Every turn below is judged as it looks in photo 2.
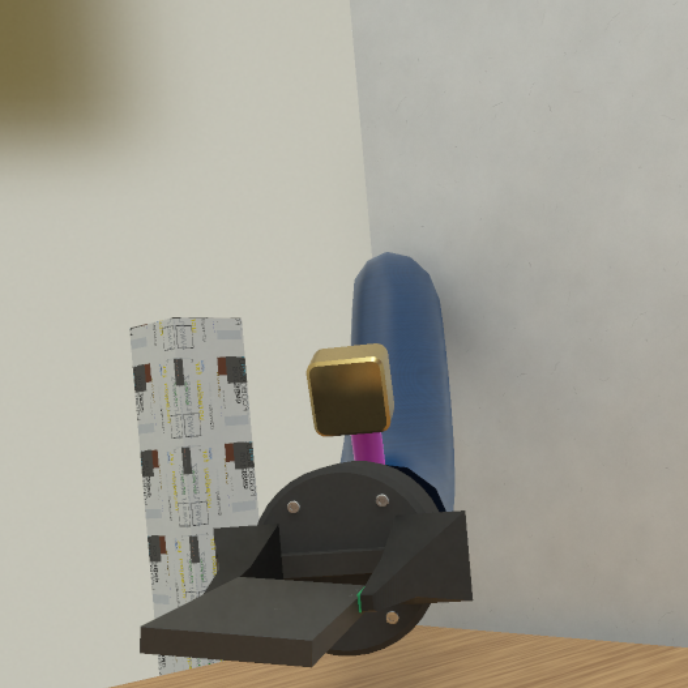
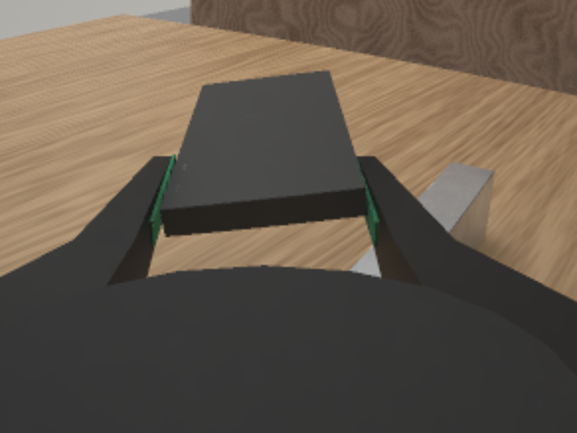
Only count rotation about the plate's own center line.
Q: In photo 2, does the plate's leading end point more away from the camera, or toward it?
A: away

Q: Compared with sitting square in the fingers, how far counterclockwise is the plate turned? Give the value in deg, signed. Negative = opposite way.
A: 7

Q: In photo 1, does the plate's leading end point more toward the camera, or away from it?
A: toward
